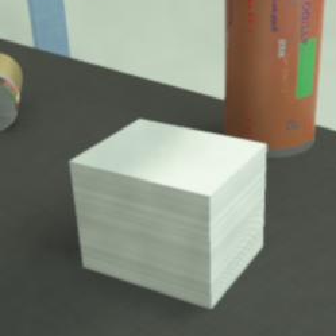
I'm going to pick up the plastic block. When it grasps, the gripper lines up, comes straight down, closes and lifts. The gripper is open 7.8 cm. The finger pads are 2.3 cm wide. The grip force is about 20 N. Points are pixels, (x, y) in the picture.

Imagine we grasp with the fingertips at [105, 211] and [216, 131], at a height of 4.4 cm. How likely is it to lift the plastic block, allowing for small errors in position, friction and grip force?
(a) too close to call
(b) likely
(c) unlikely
b
